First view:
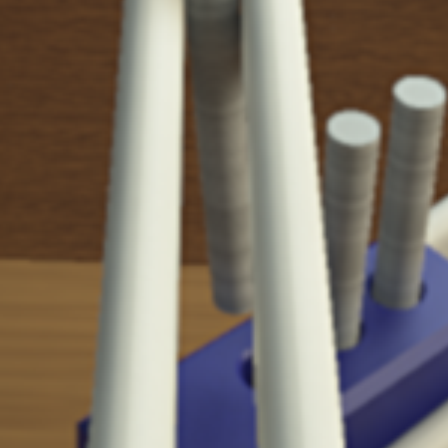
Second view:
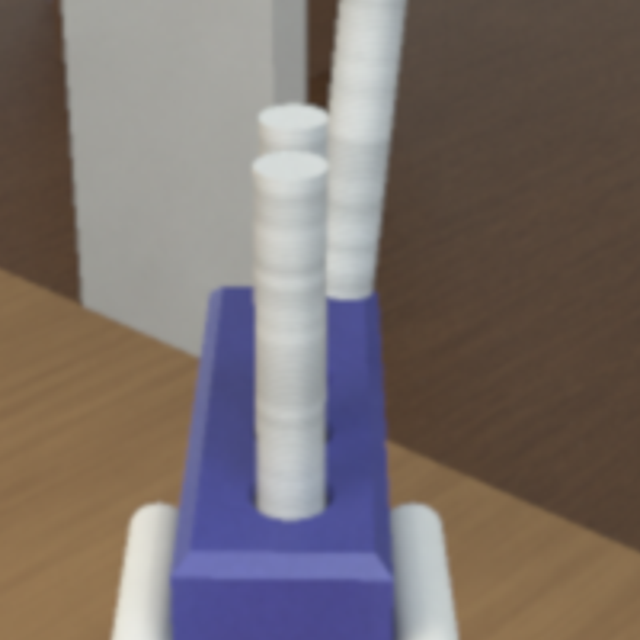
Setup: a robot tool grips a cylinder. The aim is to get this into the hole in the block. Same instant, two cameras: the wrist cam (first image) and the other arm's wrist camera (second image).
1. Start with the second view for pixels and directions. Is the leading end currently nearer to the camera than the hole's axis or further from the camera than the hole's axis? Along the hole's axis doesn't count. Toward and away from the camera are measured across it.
Further
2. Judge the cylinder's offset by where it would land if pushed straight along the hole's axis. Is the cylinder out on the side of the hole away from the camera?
Yes
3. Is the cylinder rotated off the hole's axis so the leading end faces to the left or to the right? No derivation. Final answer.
Left
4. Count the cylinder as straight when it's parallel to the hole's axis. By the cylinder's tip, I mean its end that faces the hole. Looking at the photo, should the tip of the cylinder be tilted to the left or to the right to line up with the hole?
To the right.
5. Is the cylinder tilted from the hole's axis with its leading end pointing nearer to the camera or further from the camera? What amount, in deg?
Nearer, 4 deg
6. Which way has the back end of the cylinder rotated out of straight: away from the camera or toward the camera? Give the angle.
Away from the camera, 4°
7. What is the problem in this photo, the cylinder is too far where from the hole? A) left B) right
B
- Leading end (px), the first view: (237, 296)
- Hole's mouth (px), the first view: (268, 368)
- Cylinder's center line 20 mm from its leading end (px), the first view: (225, 156)
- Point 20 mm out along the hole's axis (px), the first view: (277, 236)
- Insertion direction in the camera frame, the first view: [-0.03, 0.87, 0.49]
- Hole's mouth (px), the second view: (295, 375)
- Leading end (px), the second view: (342, 287)
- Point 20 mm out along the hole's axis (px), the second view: (295, 179)
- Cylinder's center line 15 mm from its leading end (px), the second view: (358, 132)
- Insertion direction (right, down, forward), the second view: [0.00, 0.87, 0.50]
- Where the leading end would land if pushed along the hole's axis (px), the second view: (340, 368)
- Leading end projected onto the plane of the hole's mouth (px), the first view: (234, 352)
